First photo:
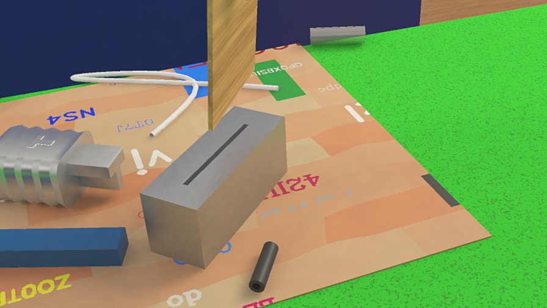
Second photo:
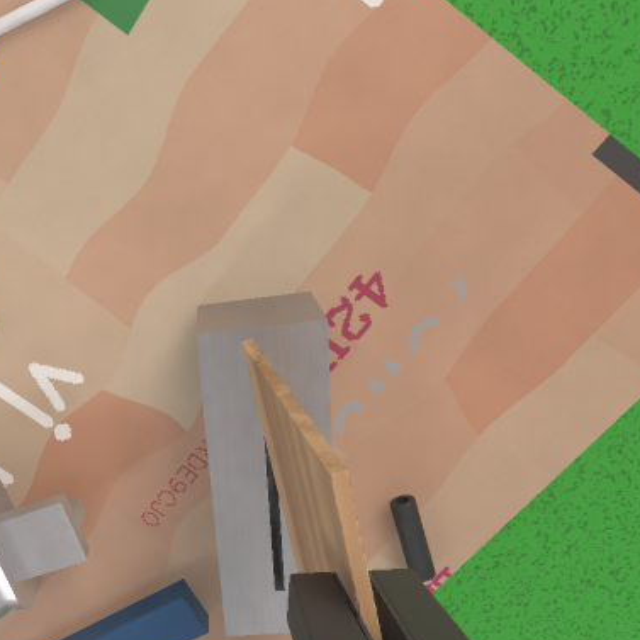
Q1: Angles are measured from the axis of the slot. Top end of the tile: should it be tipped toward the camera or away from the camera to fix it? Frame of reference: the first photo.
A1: away
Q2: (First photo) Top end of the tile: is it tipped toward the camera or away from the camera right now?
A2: toward
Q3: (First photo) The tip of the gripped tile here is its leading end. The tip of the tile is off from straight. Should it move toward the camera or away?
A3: toward
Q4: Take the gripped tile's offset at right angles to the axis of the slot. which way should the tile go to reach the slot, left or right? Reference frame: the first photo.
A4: left
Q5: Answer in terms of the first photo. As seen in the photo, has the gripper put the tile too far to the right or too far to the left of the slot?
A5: It has put it too far to the right.
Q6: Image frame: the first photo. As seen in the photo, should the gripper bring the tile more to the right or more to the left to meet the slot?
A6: It should bring it more to the left.
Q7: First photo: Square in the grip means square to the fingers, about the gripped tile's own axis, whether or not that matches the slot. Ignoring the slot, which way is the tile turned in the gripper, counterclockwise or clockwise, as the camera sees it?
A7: It's turned counterclockwise in the gripper.
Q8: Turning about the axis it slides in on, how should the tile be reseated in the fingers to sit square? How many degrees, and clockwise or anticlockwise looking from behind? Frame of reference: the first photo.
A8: 15 degrees clockwise
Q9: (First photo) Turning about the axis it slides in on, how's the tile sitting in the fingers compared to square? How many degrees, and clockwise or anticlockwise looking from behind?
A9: 15 degrees anticlockwise
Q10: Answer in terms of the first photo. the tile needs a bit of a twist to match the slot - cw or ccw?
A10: cw
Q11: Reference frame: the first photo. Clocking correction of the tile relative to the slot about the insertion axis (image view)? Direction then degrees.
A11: CW 9 deg
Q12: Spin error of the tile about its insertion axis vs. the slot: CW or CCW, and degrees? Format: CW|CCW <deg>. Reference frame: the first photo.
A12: CCW 9
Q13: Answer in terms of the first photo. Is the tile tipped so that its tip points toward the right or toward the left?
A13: Its tip points toward the left.
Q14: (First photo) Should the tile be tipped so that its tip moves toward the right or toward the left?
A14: Its tip should move toward the right.
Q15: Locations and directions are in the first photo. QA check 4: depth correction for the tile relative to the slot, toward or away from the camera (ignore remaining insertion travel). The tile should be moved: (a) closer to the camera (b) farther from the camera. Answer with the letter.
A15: a
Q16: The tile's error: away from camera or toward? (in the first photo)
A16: Away from the camera.
